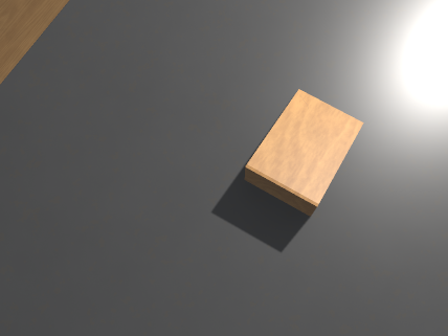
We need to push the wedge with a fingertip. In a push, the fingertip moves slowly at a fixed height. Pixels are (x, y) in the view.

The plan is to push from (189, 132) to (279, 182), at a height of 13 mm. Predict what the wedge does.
It slides, and turns counterclockwise by about 45° (seen from above).

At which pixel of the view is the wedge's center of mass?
(298, 159)

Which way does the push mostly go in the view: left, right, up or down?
right
